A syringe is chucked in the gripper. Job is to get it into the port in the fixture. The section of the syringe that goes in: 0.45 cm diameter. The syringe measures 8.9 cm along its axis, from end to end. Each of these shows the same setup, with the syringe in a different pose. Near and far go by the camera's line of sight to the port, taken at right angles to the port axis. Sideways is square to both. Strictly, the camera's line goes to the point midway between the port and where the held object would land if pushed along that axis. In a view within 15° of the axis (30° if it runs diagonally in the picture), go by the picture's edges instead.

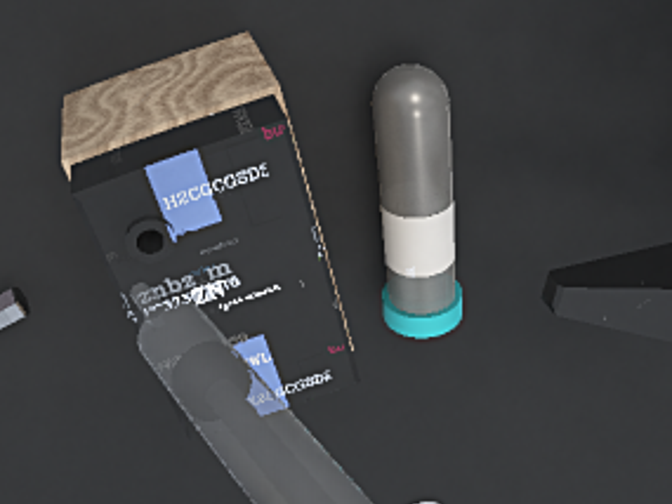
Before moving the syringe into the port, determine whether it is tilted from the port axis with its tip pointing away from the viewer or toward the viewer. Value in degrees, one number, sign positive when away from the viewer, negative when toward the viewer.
0
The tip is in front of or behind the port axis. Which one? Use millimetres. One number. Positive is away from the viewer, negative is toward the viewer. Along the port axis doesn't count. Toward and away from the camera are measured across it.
-0.7
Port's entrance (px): (150,242)
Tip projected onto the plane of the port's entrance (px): (133,241)
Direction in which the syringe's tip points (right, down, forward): [-0.53, -0.54, 0.65]

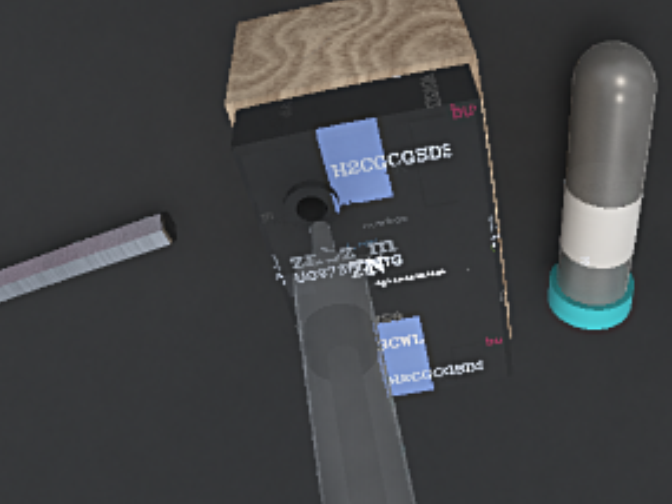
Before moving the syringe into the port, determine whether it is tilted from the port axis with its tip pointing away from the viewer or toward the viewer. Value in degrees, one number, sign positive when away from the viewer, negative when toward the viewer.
0
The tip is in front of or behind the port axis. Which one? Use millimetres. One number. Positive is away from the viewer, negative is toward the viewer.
3.0
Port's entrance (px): (311,209)
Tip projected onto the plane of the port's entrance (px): (319,222)
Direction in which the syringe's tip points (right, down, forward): [-0.11, -0.73, 0.68]

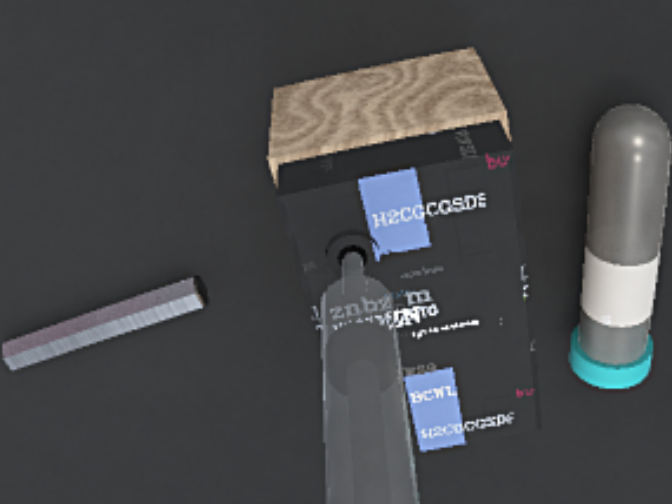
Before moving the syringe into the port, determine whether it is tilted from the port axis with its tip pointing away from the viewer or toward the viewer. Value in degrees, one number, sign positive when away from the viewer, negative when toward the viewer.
0
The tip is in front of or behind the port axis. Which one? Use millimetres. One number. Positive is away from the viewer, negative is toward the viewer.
0.0
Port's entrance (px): (352,257)
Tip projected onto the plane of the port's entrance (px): (352,257)
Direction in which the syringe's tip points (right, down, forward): [-0.02, -0.64, 0.76]

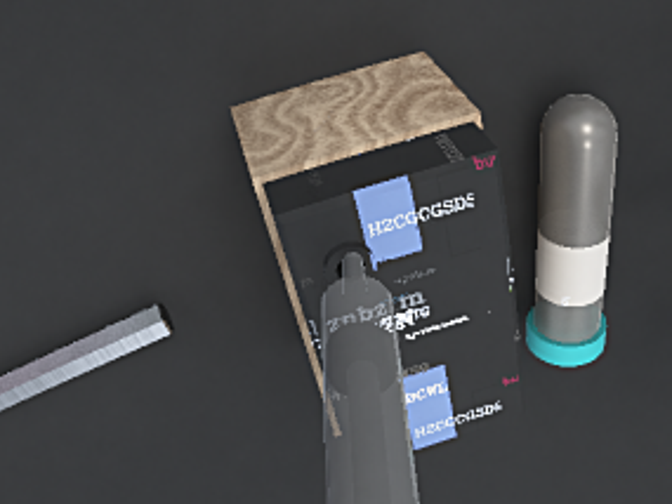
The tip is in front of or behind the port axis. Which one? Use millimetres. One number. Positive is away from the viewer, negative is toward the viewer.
-2.7
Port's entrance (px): (350,269)
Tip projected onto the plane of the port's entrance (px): (351,256)
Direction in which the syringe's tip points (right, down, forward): [-0.02, -0.64, 0.76]

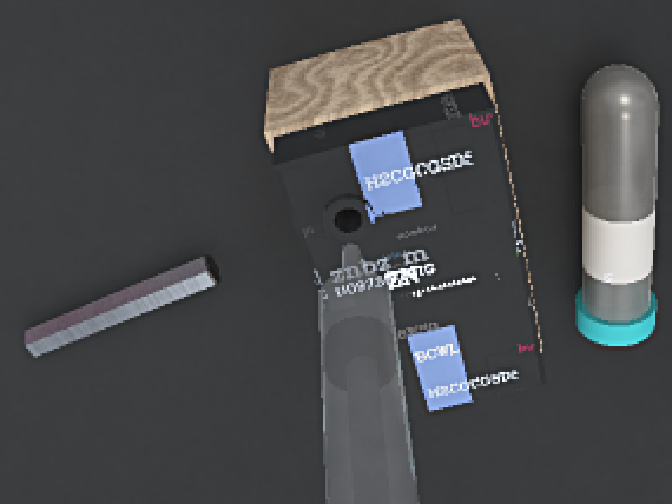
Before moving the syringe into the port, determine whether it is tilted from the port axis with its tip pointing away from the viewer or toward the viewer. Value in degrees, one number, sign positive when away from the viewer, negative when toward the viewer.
-2
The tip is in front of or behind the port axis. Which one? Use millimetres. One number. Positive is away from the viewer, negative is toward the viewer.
0.1
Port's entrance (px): (348,220)
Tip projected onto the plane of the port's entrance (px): (348,221)
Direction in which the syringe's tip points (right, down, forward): [-0.02, -0.67, 0.74]

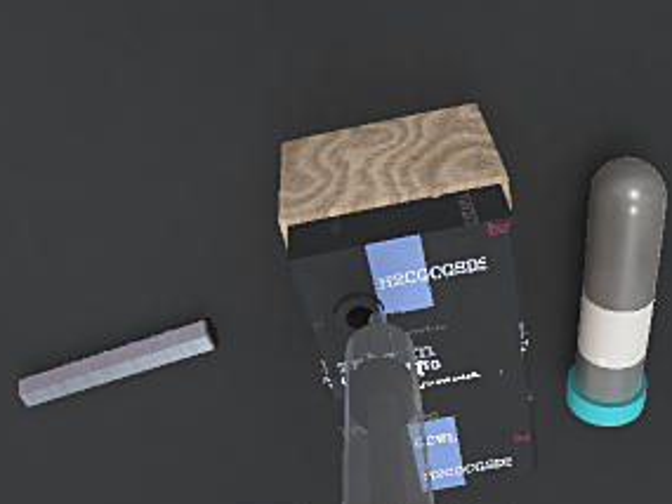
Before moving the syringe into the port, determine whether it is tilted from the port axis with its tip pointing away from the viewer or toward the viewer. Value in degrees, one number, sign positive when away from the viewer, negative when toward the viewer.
13
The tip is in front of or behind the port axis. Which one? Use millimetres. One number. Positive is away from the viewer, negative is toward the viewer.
-0.5
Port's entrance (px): (359,318)
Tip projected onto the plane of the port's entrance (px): (377,314)
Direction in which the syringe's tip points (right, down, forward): [0.03, -0.47, 0.88]

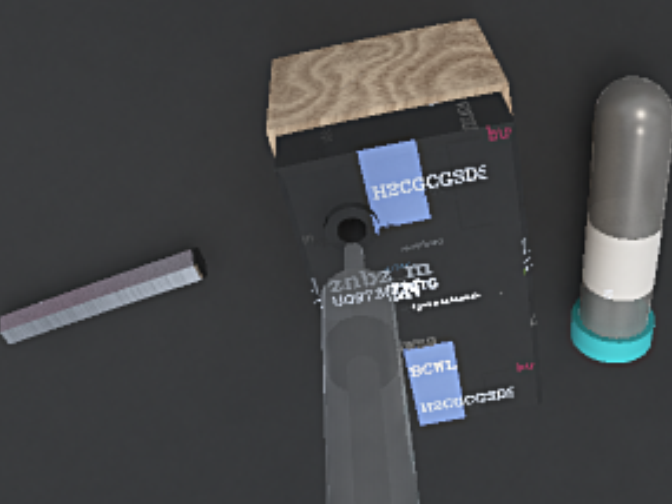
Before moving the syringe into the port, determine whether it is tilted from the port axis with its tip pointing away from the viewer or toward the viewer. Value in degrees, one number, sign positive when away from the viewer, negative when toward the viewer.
0
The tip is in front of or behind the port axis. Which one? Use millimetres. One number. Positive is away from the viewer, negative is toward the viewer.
3.0
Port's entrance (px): (352,230)
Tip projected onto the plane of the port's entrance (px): (352,243)
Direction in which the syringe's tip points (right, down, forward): [-0.02, -0.67, 0.74]

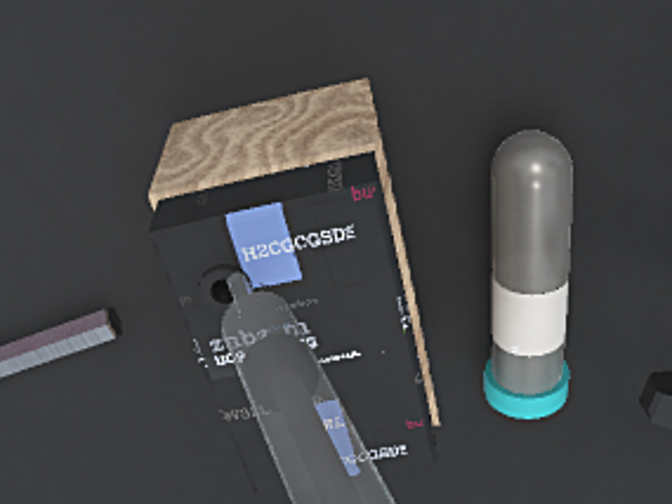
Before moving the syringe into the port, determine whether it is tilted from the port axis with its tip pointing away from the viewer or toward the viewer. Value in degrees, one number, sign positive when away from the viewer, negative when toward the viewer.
4
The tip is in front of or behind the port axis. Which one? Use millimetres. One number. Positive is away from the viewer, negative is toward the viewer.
-4.2
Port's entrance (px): (224,291)
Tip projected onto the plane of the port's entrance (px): (237,274)
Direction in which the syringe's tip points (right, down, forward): [-0.31, -0.58, 0.75]
